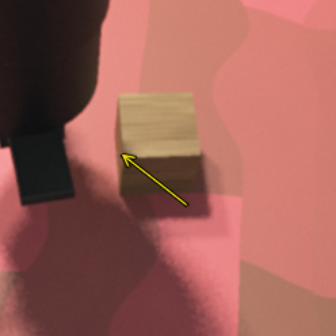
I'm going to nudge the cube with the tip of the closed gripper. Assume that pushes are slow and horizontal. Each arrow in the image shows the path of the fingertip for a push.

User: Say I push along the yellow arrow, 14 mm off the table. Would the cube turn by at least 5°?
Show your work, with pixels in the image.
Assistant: The push goes from [186, 204] to [123, 155].
In the image, it goes mostly left.
The center of mass is at [155, 143].
The push's line passes below the center of mass.
Pushing left, below the center of mass, turns it clockwise.
Answer: Yes
